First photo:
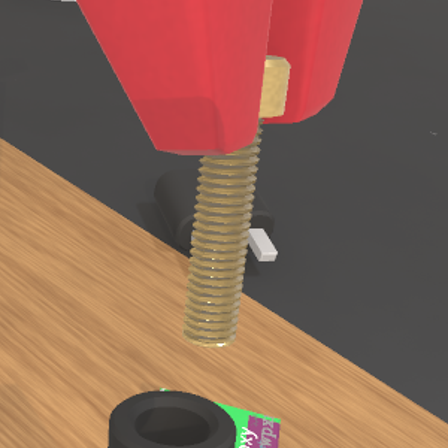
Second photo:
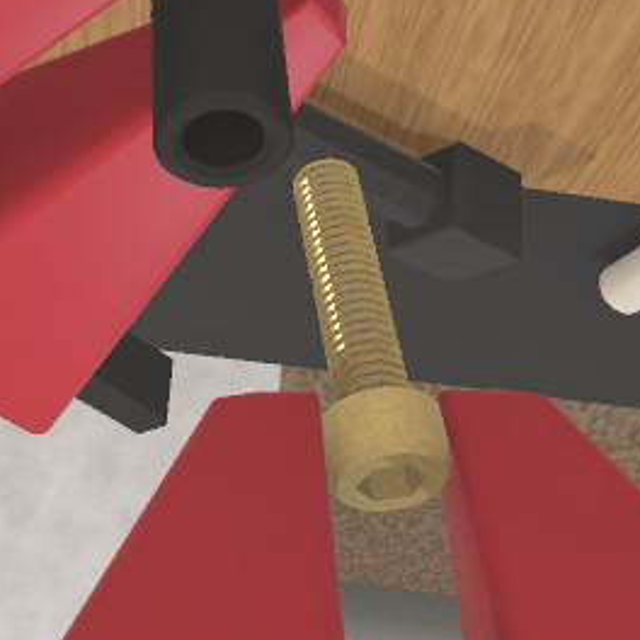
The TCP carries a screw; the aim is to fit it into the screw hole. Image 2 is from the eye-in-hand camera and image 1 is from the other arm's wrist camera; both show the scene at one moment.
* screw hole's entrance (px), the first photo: [172, 420]
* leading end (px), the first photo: [208, 337]
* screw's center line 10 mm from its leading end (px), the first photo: [220, 231]
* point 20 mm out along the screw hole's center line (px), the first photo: [190, 196]
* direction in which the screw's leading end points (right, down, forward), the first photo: [-0.04, 0.93, 0.37]
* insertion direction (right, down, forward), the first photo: [-0.01, 0.90, 0.43]
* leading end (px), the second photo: [324, 180]
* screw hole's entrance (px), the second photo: [223, 145]
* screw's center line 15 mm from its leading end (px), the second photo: [362, 350]
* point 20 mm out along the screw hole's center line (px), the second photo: [238, 369]
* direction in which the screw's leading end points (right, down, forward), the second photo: [-0.09, -0.69, 0.72]
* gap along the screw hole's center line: 4.9 mm
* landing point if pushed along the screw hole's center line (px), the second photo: [318, 131]
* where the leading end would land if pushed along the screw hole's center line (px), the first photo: [203, 383]
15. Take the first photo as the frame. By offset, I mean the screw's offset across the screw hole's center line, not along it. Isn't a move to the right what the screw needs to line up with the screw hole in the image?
No
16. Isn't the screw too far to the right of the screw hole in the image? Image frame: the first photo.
Yes
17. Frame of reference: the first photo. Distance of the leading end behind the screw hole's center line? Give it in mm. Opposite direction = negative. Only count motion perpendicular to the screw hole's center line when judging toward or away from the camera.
6.9
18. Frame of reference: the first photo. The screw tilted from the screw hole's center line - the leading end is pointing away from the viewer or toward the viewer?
toward
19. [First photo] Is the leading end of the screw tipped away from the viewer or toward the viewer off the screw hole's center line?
toward
